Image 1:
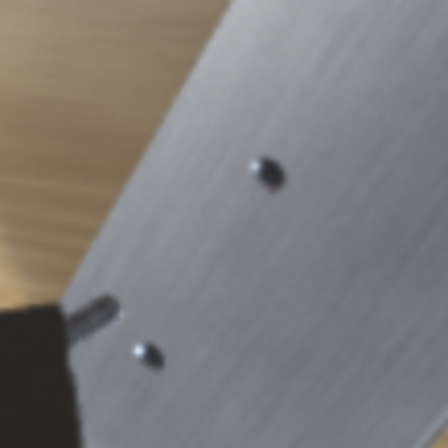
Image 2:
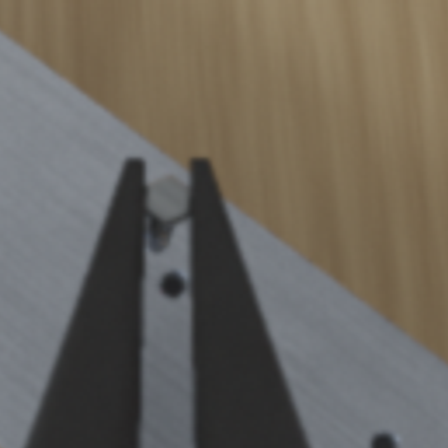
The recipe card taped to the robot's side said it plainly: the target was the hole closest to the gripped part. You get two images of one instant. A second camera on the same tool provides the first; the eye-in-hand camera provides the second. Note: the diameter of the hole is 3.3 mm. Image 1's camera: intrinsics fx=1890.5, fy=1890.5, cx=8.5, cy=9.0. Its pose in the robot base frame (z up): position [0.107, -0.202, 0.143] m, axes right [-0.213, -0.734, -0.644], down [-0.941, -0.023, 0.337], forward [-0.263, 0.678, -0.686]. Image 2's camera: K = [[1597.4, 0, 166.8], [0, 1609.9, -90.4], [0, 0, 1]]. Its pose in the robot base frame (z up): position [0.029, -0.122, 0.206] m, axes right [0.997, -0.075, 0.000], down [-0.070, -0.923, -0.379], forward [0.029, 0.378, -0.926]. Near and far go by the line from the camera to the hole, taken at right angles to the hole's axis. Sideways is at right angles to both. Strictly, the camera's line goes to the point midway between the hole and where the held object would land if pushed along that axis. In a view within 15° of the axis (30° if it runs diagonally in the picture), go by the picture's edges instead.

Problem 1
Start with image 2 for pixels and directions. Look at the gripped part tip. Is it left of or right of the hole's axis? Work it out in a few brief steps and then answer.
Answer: Tip at (155, 241), hole at (173, 284)
Gap along the axis ≈ 27.2 mm
Pushed straight in, it lands at (157, 281)
Its miss has a component of 15.9 px left
Scale that way ≈ 7.66 px/mm
Offset = 15.9 / 7.66 = 2.1 mm
Answer: Left
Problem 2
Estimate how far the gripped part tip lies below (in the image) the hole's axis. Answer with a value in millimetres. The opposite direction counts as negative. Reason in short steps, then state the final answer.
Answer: Tip at (155, 241), hole at (173, 284)
Gap along the axis ≈ 27.2 mm
Pushed straight in, it lands at (157, 281)
Its miss has a component of 3.1 px up in the image
Scale that way ≈ 7.83 px/mm
Offset = 3.1 / 7.83 = 0.4 mm
Answer: -0.4
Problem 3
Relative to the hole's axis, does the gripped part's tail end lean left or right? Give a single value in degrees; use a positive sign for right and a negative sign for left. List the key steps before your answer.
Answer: Tip at (155, 241)
20 mm back along its center line: (167, 200)
If it were straight, that would be at (154, 204)
The difference has a component of 13.1 px right
At about 9.69 px/mm, that's 13.1 / 9.69 = 1.4 mm
Its tail end leans asin(1.4 / 20) = 4° that way, so its tip points left
Answer: 4
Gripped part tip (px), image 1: (111, 307)
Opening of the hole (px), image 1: (269, 174)
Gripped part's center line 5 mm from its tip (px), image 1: (77, 327)
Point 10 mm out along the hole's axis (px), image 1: (214, 213)
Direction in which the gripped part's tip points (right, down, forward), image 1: [0.67, -0.27, 0.69]
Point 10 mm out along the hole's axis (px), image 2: (173, 270)
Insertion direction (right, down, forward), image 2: [0.00, 0.38, 0.93]
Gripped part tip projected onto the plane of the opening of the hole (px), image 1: (268, 191)
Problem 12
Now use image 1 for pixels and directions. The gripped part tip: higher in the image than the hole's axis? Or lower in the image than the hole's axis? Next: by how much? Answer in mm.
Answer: Lower, 1.4 mm
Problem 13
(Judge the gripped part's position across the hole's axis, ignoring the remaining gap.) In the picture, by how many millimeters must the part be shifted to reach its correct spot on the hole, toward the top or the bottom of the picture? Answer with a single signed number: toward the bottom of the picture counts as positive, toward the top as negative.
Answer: -1.4 mm
